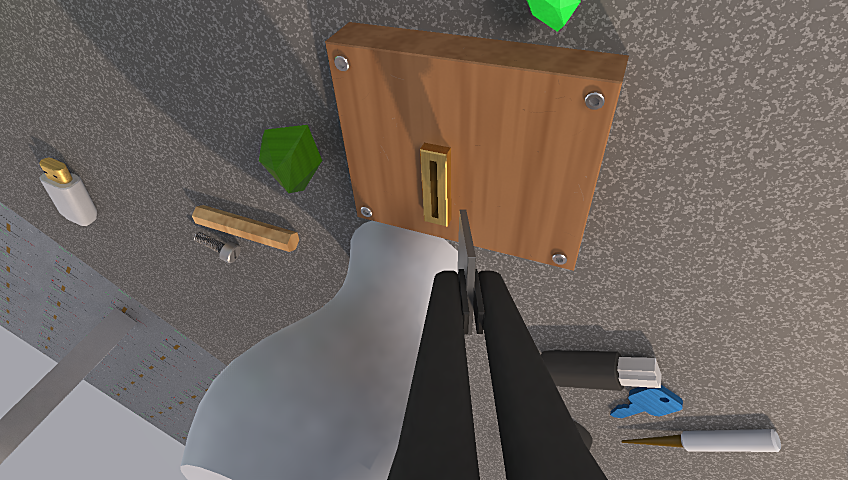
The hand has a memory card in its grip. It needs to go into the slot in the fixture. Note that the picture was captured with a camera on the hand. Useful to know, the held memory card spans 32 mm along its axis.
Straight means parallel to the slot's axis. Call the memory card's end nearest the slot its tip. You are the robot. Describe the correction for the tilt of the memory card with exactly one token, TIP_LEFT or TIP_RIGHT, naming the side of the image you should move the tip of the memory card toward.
TIP_RIGHT
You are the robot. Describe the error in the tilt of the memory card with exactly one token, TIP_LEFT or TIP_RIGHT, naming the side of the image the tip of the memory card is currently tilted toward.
TIP_LEFT
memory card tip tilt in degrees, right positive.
-13
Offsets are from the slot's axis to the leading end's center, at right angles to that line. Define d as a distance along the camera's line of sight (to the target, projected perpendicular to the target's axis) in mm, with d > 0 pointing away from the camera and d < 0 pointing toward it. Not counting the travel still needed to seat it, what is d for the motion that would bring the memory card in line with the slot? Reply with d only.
-2
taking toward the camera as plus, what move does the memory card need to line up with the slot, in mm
+2 mm
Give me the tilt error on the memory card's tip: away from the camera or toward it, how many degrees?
Away from the camera, 27°
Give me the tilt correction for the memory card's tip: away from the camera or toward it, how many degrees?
Toward the camera, 27°
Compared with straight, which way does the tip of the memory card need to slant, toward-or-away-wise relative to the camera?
Toward the camera
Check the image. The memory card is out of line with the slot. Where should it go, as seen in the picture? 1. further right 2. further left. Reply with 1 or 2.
2
